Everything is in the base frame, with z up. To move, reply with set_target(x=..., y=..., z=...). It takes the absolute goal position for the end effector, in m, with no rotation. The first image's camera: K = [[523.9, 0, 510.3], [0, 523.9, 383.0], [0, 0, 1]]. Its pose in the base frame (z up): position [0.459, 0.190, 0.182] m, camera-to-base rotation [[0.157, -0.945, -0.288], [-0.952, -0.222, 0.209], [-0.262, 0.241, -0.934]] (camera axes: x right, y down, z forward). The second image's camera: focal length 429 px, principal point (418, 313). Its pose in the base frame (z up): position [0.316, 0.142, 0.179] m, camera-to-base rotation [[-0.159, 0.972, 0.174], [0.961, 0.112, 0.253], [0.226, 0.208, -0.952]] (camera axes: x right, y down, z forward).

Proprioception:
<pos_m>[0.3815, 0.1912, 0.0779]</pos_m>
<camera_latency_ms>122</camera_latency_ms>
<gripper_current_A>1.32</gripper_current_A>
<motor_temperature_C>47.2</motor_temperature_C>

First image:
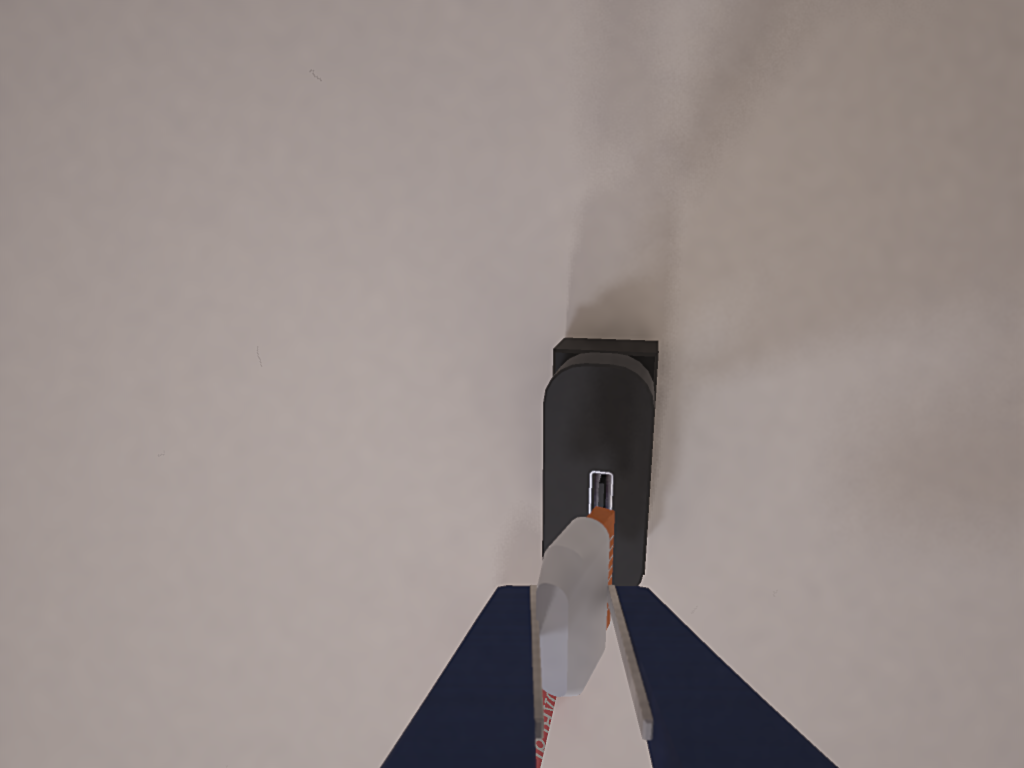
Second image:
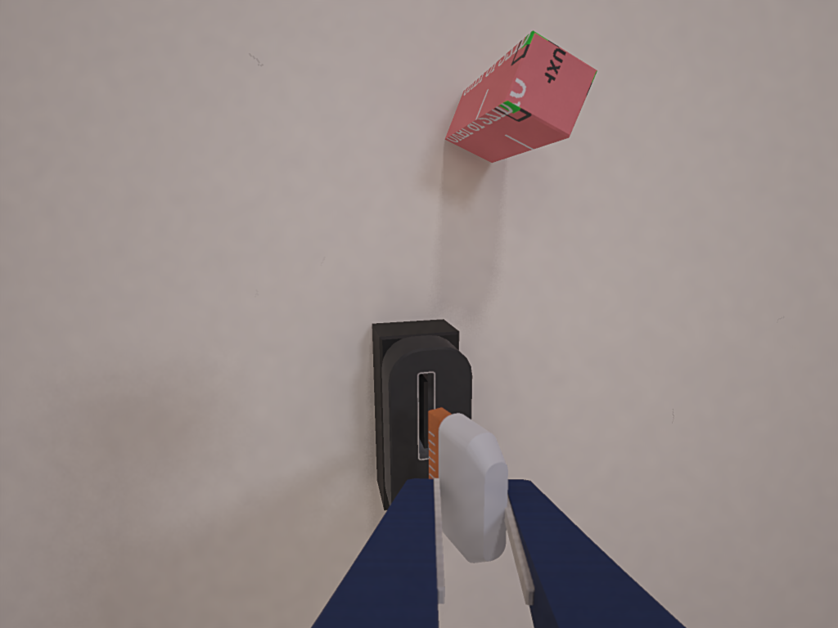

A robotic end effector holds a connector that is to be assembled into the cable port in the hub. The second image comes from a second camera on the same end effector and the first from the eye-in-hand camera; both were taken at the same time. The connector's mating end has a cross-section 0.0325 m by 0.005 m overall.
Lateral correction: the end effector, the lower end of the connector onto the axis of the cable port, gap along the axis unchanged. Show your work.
Now at [0.3815, 0.1912, 0.0779]
Move by [-0.0026, 0.0028, 0.0000]
x: 0.3815 - 0.0026 = 0.3789
y: 0.1912 + 0.0028 = 0.1940
z: 0.0779 + 0.0000 = 0.0779
Answer: set_target(x=0.3789, y=0.1940, z=0.0779)
